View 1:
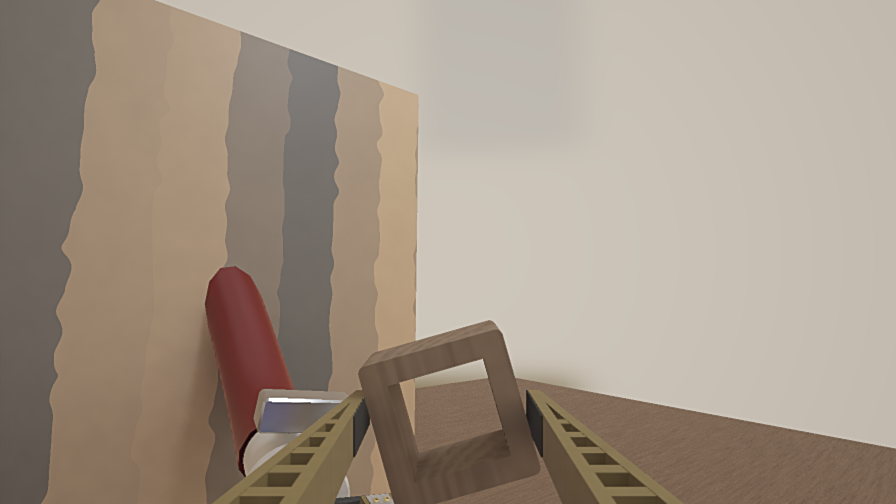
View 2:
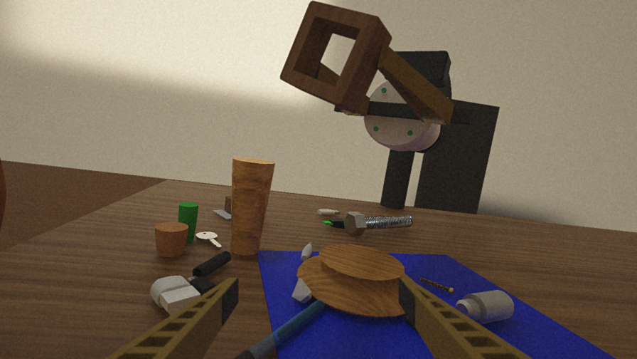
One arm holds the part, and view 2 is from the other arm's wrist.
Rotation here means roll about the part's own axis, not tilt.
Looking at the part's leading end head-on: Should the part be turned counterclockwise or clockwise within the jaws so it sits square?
Counterclockwise
